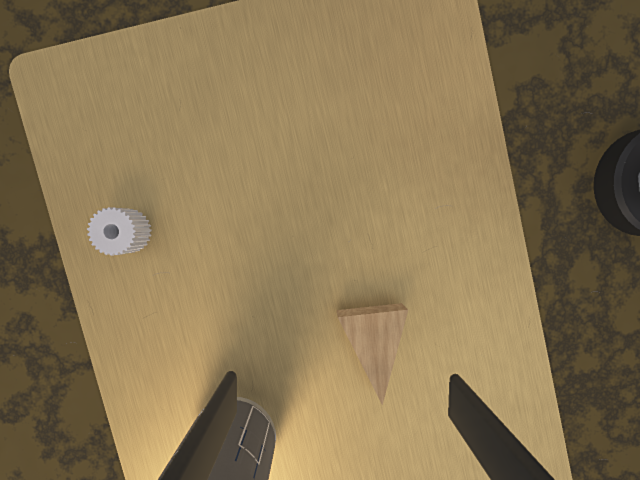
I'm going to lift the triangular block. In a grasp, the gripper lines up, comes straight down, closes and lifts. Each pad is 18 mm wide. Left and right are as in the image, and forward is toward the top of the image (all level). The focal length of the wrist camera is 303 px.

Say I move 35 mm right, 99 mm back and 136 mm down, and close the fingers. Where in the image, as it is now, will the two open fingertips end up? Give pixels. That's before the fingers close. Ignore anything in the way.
[322, 415] and [417, 416]

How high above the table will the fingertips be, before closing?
5 mm

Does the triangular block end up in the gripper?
No
